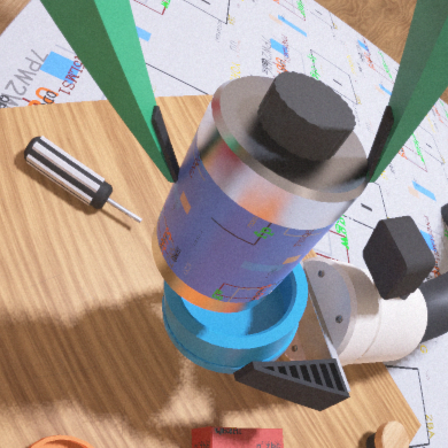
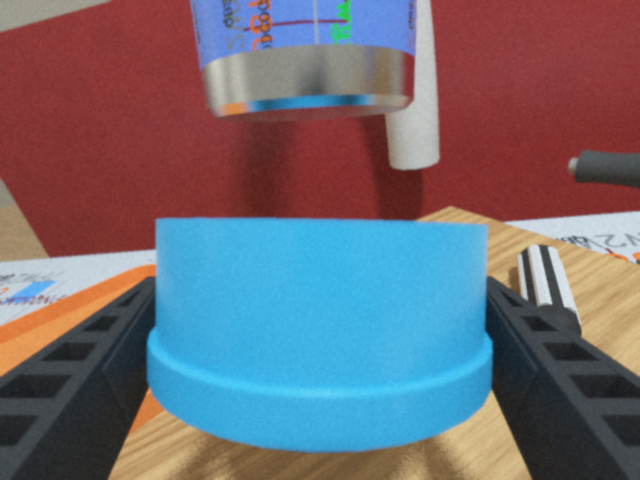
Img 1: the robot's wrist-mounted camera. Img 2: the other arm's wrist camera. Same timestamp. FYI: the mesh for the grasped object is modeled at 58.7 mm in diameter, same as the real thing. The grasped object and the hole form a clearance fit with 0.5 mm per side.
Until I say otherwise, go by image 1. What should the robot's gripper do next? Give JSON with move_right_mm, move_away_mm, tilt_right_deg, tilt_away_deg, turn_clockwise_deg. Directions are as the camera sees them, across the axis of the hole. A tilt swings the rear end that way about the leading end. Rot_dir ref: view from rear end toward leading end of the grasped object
{"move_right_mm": 12.7, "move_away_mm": 8.6, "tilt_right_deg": -16, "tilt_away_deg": -1, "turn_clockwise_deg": 0}

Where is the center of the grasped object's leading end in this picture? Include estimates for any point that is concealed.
(214, 254)

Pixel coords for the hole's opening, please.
(236, 281)

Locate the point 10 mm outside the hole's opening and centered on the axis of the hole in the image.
(239, 271)

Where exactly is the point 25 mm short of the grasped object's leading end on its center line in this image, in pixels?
(236, 222)

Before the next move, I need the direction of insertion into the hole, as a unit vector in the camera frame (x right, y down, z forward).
[-0.17, 0.72, 0.67]

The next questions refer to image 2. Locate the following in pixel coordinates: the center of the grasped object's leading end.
(311, 115)

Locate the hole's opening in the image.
(321, 223)

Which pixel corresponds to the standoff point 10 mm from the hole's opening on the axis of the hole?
(322, 184)

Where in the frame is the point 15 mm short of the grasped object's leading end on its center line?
(307, 58)

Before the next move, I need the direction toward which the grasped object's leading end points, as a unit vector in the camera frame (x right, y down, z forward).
[0.05, 0.95, 0.29]

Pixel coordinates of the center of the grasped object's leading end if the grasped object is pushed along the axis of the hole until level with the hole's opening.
(309, 224)

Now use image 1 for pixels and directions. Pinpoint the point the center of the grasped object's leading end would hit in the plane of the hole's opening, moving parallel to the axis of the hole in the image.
(210, 291)

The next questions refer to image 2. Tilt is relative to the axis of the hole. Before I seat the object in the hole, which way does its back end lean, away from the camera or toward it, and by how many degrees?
Toward the camera, by 15 degrees.

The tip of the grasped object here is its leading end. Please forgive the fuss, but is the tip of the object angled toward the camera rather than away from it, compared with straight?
No
